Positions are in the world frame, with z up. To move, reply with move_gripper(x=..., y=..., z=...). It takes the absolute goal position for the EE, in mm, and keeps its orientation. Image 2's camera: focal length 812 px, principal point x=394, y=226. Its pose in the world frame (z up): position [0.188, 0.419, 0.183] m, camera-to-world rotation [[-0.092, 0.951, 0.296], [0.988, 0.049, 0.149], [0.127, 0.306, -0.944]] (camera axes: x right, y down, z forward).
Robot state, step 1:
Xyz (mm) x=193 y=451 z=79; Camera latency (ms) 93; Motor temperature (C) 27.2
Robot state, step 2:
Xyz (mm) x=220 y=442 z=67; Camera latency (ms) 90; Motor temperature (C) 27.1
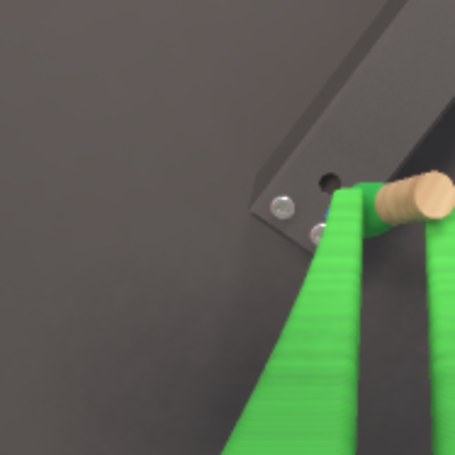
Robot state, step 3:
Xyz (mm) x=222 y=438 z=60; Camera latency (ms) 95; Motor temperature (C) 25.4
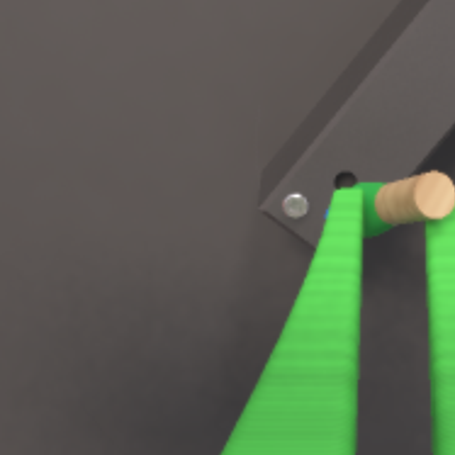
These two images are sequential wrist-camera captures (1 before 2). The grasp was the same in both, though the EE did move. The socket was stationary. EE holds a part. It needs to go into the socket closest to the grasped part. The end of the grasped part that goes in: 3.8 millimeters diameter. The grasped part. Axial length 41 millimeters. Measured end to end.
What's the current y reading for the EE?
438
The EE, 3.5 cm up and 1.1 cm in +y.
move_gripper(x=222, y=449, z=95)
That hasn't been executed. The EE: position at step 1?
x=193 y=451 z=79
